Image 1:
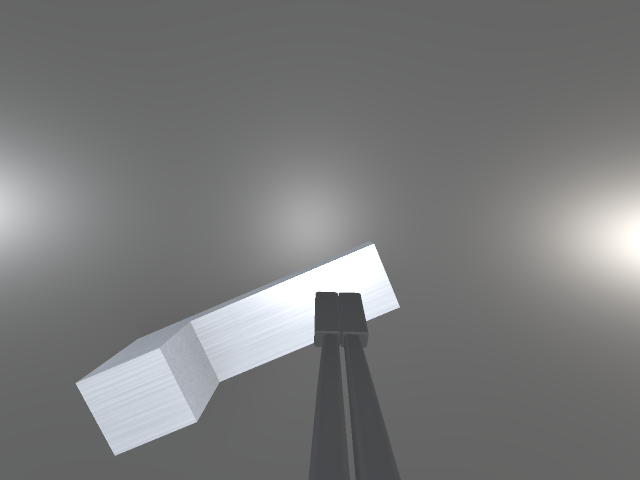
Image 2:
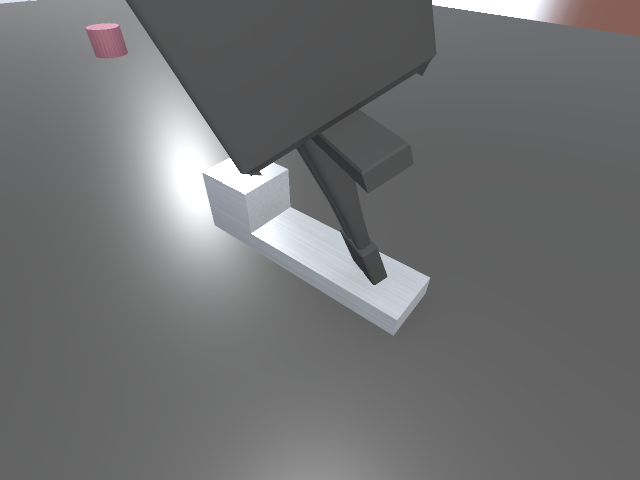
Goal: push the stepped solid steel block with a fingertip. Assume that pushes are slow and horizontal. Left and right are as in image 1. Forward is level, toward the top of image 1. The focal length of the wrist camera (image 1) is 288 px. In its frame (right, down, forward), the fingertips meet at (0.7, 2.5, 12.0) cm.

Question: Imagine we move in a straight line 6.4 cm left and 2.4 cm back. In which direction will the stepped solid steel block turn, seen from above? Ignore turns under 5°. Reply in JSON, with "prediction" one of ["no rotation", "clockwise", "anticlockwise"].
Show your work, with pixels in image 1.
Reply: The push goes from (337, 298) to (186, 354).
In image 1, it goes mostly left.
The center of mass is at (225, 344).
The push's line passes through the center of mass.
Pushing left, through the center of mass, slides it with almost no turn.
Answer: {"prediction": "no rotation"}
